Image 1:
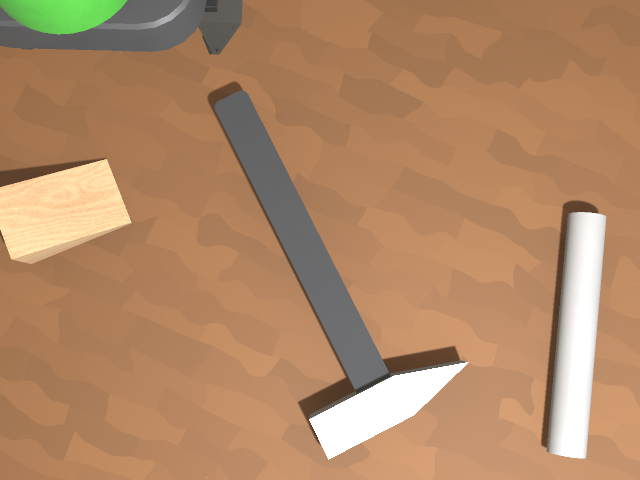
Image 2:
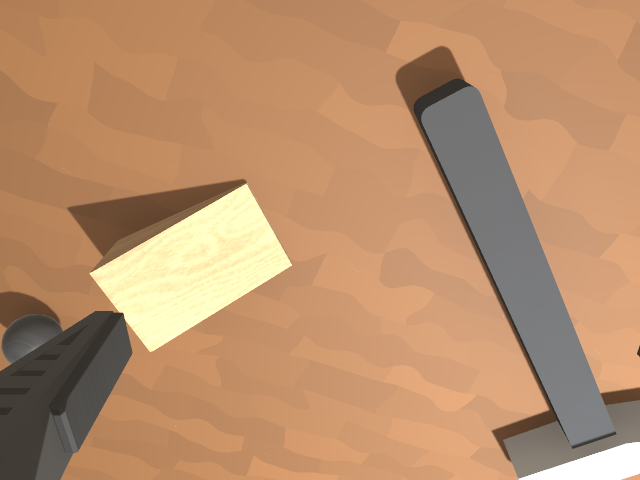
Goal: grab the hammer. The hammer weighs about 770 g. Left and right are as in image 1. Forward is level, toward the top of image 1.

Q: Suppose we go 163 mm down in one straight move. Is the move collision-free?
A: No
